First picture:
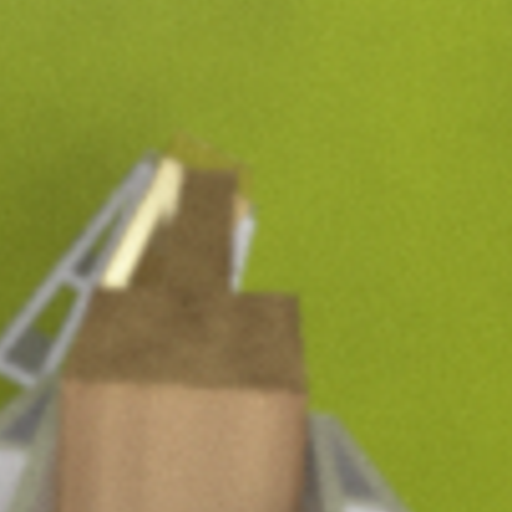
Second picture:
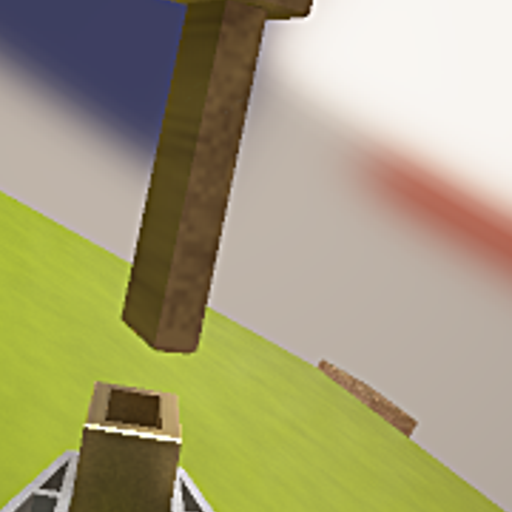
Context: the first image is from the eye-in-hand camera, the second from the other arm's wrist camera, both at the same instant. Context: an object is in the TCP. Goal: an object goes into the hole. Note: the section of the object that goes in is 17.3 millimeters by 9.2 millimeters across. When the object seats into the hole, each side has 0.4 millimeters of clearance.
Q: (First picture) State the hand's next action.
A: Tilt the object's rear end 2.6° up in the image, pivoting on its tip. Turn it 24.1° clockwise, as seen from its rear end. Shift the object 6.2 mm left and 6.8 mm down in the image. Then push it straight in.

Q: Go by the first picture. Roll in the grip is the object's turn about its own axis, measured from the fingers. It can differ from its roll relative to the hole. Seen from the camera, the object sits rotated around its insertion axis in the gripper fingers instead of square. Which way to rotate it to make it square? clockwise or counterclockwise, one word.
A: clockwise
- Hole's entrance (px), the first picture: (174, 246)
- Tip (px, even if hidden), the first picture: (206, 220)
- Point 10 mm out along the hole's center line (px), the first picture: (169, 262)
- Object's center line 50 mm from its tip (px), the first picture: (195, 335)
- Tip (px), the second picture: (156, 339)
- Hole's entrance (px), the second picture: (134, 407)
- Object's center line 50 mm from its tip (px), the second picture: (208, 92)
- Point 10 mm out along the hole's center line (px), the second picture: (143, 353)
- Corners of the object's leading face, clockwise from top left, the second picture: (125, 325), (157, 328), (189, 353), (155, 351)
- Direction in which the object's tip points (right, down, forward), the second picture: [-0.21, 0.98, -0.05]
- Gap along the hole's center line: 10.8 mm
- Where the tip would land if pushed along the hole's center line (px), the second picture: (147, 394)
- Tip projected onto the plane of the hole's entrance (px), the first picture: (210, 205)
